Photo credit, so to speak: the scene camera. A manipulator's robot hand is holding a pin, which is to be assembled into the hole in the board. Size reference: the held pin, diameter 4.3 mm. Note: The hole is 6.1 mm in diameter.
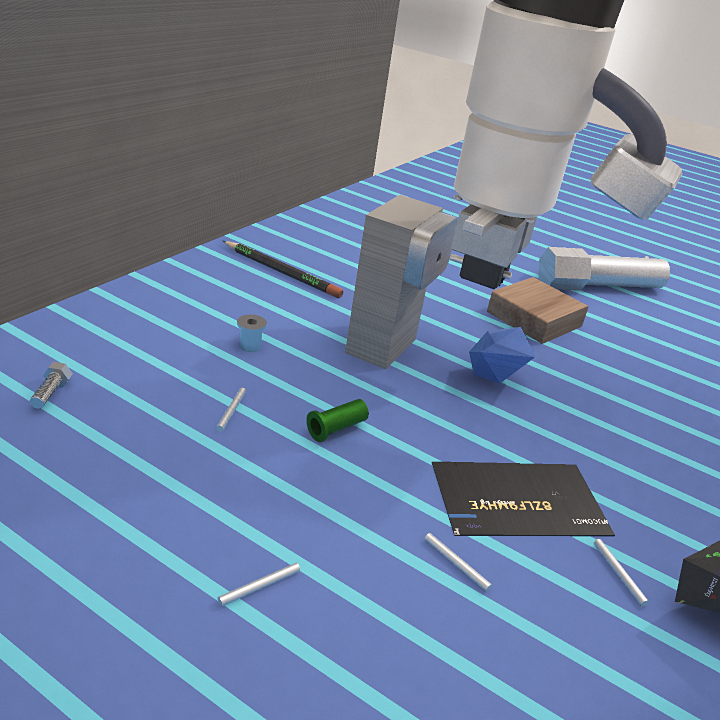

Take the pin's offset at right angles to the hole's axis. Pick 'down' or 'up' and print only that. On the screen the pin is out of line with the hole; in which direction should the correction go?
down

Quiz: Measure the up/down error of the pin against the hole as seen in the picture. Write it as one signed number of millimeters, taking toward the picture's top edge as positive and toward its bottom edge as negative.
+2.9 mm

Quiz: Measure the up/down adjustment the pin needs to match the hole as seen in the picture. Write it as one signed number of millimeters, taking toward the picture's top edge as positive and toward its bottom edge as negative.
-2.9 mm
